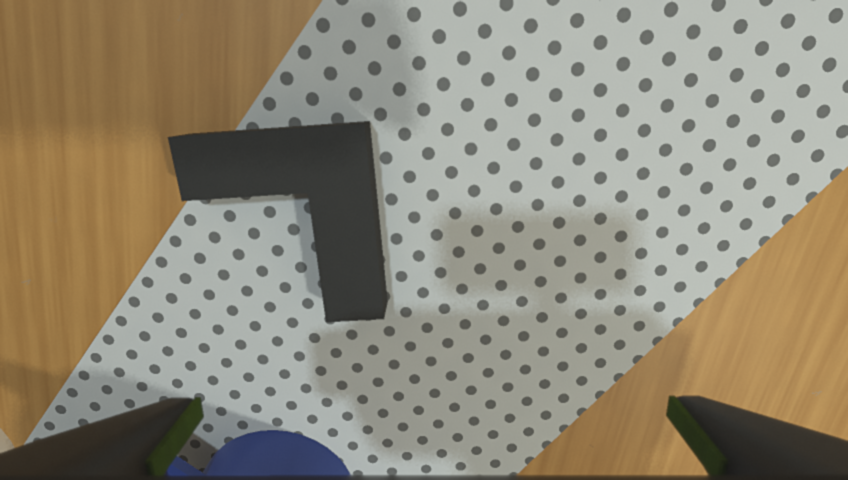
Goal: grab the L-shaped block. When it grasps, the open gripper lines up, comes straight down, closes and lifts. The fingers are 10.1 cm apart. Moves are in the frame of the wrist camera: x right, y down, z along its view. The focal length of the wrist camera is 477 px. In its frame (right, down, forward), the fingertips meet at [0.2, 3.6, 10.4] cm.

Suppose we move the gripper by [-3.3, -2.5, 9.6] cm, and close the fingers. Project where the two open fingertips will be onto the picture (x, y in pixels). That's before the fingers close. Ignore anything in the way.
[230, 267] and [471, 265]

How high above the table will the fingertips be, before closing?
0.9 cm

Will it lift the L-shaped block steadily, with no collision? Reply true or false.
true

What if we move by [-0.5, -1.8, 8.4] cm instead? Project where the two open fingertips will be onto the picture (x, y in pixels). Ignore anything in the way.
[289, 287] and [545, 285]

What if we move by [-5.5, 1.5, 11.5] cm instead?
[198, 352] and [418, 351]

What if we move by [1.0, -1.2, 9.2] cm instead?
[330, 300] and [577, 298]

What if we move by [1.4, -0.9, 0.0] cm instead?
[266, 365] and [731, 363]

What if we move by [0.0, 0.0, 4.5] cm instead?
[269, 356] and [593, 355]

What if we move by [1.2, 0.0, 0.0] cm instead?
[258, 406] and [722, 404]

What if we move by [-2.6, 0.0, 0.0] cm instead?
[84, 408] and [545, 406]
